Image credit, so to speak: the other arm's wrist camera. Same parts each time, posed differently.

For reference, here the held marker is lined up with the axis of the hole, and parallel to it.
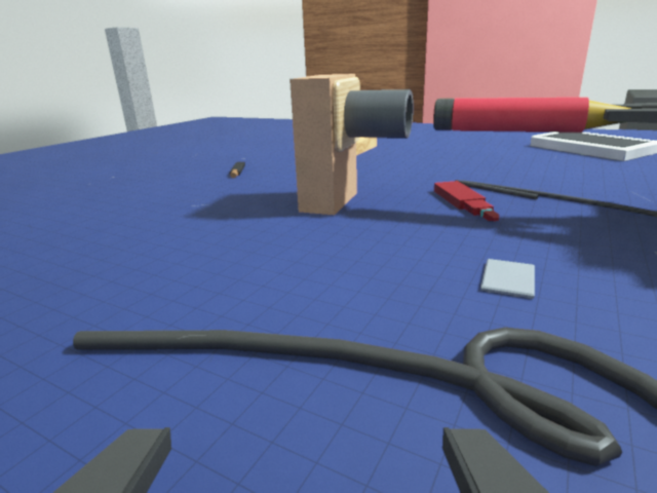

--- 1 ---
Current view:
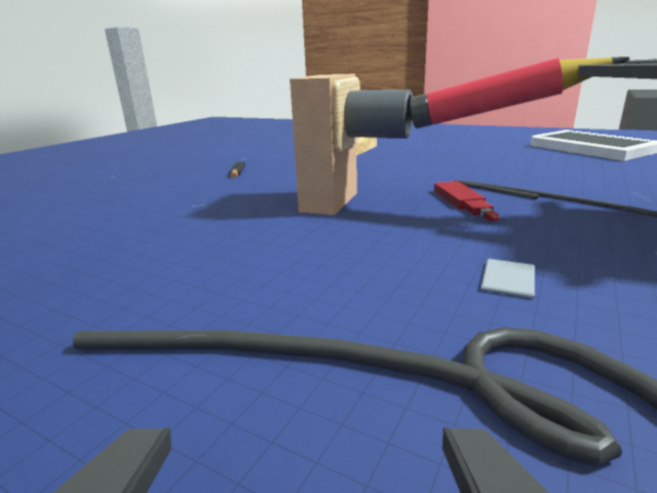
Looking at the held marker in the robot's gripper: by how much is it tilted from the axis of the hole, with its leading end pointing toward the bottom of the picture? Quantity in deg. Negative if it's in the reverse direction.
14
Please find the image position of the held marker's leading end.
(412, 113)
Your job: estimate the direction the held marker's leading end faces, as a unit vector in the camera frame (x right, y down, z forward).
[-0.91, 0.13, 0.38]

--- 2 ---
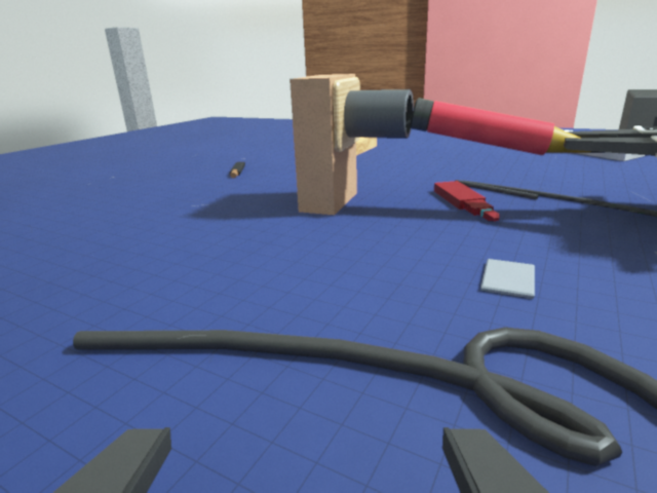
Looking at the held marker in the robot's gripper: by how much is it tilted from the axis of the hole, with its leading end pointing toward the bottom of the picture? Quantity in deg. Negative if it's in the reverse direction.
-11
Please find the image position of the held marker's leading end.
(413, 113)
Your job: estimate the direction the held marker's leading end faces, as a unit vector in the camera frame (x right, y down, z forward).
[-0.95, -0.25, 0.19]

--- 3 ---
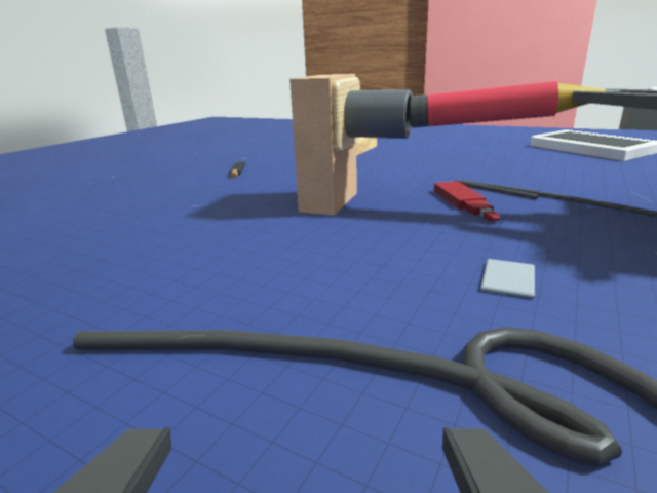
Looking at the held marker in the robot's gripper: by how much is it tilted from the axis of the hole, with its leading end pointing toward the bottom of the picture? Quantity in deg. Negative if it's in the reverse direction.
5
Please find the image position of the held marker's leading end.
(410, 112)
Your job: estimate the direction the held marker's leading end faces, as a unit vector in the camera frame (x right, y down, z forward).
[-0.96, 0.00, 0.29]
